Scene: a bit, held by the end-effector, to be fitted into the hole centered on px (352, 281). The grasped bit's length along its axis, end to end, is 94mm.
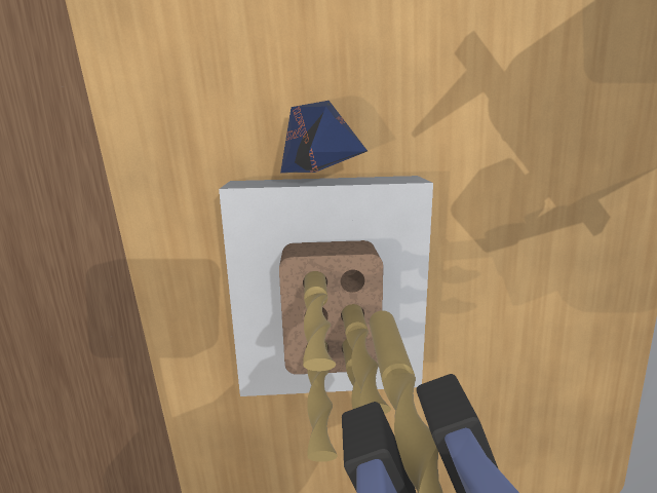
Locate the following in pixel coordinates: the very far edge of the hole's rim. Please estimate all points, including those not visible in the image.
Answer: (356, 291)
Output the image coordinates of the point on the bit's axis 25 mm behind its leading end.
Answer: (390, 351)
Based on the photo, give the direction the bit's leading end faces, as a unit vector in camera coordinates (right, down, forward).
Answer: [0.00, -0.26, 0.96]
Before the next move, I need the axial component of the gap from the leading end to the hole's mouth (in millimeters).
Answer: 33
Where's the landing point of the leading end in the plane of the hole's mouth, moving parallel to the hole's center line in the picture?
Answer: (369, 290)
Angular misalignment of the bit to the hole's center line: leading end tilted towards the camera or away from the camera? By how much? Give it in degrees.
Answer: 3° away
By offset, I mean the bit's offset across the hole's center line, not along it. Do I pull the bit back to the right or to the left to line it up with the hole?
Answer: left
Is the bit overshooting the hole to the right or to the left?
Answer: right
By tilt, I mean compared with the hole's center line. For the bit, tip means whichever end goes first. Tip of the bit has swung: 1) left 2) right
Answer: 2
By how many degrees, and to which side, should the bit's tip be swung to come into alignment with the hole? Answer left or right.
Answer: 2 degrees, left
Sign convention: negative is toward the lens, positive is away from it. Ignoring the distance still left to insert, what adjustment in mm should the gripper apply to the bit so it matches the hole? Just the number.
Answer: -8
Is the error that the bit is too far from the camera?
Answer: Yes
